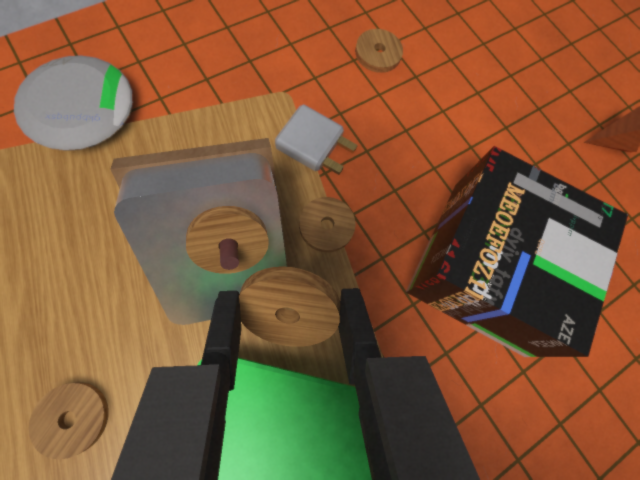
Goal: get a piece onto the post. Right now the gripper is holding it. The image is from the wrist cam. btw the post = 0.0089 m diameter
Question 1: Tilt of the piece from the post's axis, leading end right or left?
Right

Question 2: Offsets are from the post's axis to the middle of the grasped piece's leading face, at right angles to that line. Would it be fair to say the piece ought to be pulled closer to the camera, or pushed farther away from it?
pushed

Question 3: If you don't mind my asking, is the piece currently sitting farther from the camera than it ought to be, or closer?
closer

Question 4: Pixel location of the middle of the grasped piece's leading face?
(290,302)

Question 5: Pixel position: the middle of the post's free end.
(229,263)

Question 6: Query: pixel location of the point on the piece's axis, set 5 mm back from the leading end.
(288,312)

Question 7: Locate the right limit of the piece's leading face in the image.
(340,306)

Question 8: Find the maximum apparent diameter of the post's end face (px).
19

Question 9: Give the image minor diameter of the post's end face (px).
13

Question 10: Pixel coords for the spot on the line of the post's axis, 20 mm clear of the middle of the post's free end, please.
(232,294)

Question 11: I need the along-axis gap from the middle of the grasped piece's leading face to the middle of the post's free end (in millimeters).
38.6

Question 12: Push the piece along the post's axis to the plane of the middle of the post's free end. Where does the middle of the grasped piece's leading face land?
(276,239)
